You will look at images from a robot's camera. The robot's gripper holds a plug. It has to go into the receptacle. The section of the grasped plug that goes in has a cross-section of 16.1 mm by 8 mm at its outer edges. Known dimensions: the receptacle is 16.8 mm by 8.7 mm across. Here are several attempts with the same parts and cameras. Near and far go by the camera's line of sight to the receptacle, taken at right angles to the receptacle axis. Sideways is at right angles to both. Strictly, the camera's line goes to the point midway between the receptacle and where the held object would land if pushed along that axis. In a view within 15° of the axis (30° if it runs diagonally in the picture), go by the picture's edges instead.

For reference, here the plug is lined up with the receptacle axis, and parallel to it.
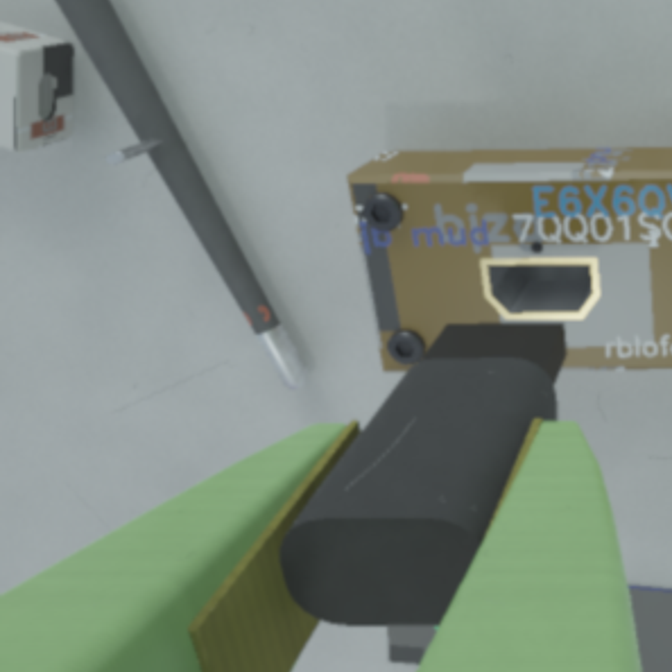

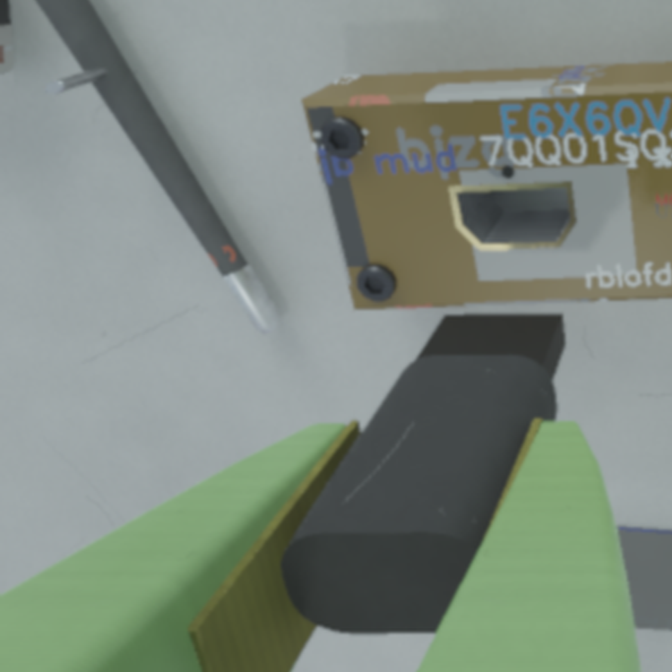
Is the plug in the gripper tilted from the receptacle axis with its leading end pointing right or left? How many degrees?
0 deg
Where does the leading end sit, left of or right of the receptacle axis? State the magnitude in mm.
right, 7.4 mm
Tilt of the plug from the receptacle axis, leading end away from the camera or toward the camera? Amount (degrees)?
0 deg
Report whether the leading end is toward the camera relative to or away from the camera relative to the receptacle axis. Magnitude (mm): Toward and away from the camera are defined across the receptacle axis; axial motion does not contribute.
away, 7.8 mm
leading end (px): (507, 338)

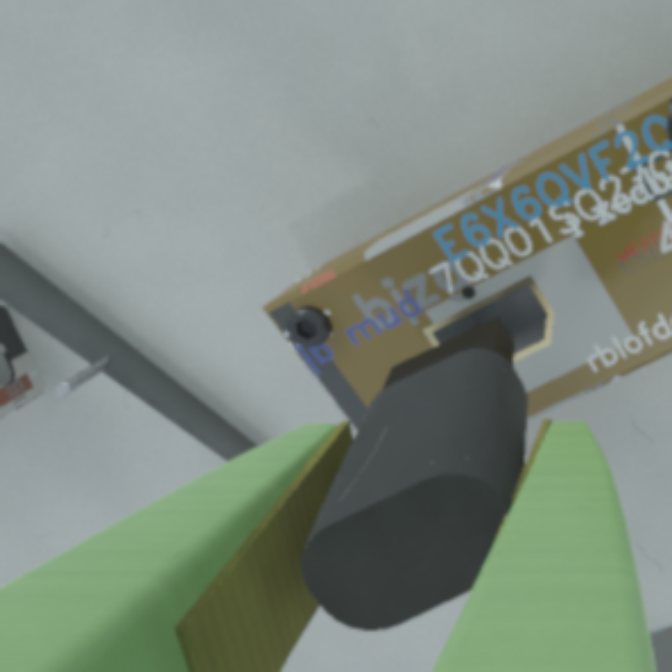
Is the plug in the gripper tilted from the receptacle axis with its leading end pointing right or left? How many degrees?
left, 11 deg
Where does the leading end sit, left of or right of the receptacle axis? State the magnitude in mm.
left, 3.2 mm
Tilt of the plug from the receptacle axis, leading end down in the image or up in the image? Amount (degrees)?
down, 3 deg
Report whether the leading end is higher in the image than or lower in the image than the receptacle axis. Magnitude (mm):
lower, 1.5 mm
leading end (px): (460, 364)

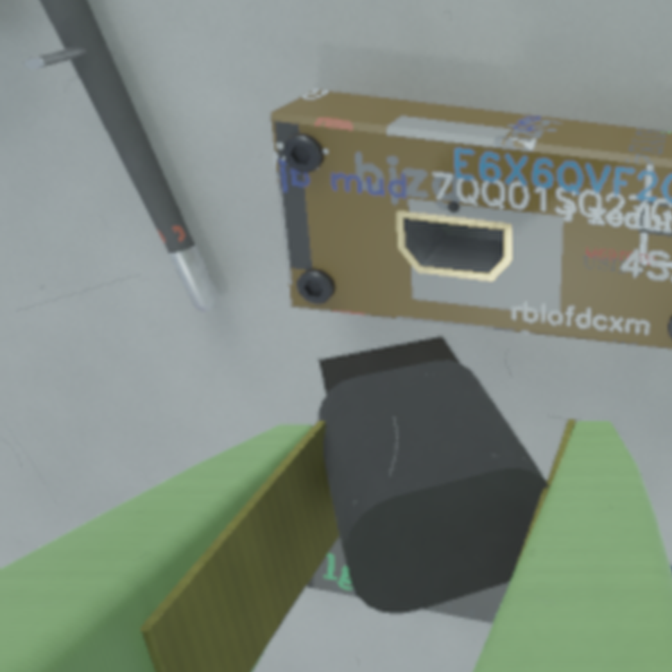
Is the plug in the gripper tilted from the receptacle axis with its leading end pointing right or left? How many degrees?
left, 28 deg
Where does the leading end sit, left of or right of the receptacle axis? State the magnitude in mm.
left, 1.0 mm
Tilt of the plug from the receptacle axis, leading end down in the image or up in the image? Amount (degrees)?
down, 8 deg
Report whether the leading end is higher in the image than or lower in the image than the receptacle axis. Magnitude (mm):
lower, 5.9 mm
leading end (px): (386, 373)

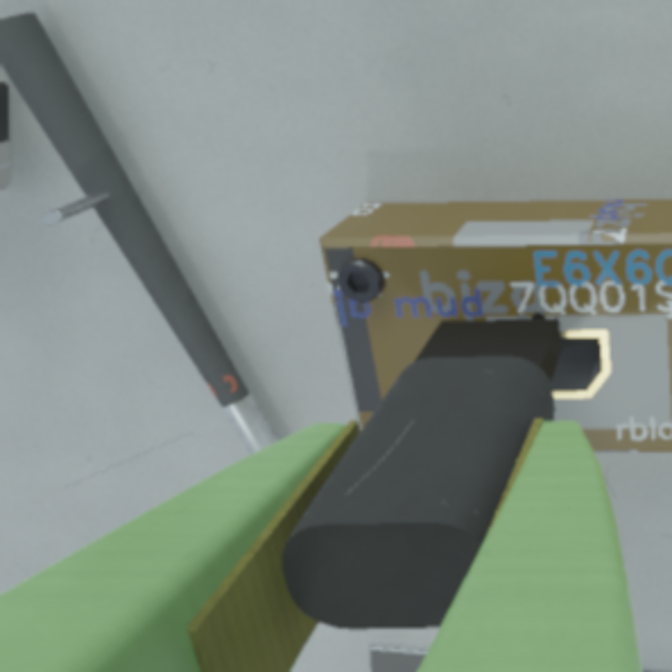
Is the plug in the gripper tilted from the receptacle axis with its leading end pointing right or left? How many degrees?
left, 1 deg
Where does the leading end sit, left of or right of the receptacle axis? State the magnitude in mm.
left, 6.1 mm
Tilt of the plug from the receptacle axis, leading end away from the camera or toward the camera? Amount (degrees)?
0 deg
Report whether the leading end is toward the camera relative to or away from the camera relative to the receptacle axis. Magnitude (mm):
toward, 1.0 mm
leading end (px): (504, 344)
